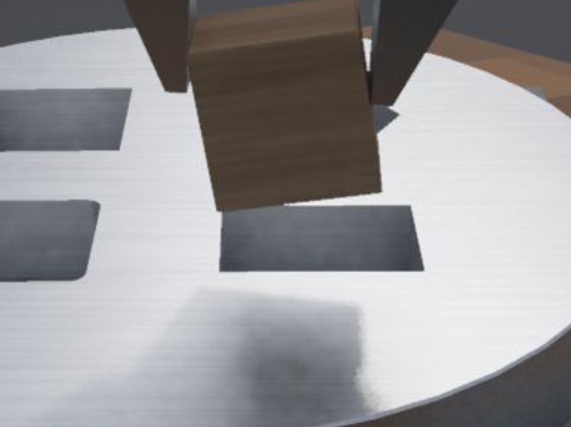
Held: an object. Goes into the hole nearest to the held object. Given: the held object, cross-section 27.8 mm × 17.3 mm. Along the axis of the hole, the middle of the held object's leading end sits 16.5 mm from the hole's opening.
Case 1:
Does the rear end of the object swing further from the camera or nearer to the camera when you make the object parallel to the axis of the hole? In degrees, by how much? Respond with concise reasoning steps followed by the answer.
Leading end at [299, 180]
20 mm back along its center line: [281, 74]
If it were straight, that would be at [299, 71]
The difference has a component of 1.3 px nearer to the camera
At about 2.25 px/mm, that's 1.3 / 2.25 = 0.6 mm
Its rear end leans asin(0.6 / 20) = 2° that way, so its leading end points further from the camera
Answer: further, 2 deg
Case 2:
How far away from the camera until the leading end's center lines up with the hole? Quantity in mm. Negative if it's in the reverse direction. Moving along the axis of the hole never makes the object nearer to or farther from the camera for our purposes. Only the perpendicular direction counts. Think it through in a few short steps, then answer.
Leading end at [299, 180], hole at [318, 237]
Gap along the axis ≈ 16.5 mm
Pushed straight in, it lands at [300, 264]
Its miss has a component of 28.1 px nearer to the camera
Scale that way ≈ 2.74 px/mm
Offset = 28.1 / 2.74 = 10.3 mm
Answer: 10.3
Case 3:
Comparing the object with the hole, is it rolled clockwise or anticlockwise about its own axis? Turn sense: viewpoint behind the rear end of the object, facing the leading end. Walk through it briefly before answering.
Across its leading end, its midline runs from [222, 189] to [378, 170]
Matched to the hole, that would run from [222, 191] to [378, 169]
So it's rolled about 2° clockwise
Answer: clockwise
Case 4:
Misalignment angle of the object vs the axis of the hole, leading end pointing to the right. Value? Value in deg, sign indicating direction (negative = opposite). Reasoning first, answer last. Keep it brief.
Leading end at [299, 180]
20 mm back along its center line: [281, 74]
If it were straight, that would be at [299, 71]
The difference has a component of 17.6 px to the left
At about 6.04 px/mm, that's 17.6 / 6.04 = 2.9 mm
Its rear end leans asin(2.9 / 20) = 8° that way, so its leading end points to the right
Answer: 8
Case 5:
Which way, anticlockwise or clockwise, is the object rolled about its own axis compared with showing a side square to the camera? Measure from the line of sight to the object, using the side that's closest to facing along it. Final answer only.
clockwise
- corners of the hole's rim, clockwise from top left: [221, 205], [411, 204], [425, 271], [218, 272]
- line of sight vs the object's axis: 63 deg
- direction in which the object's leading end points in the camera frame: [0.18, 0.91, 0.36]
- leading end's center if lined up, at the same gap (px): [318, 154]
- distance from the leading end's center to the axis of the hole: 10.8 mm
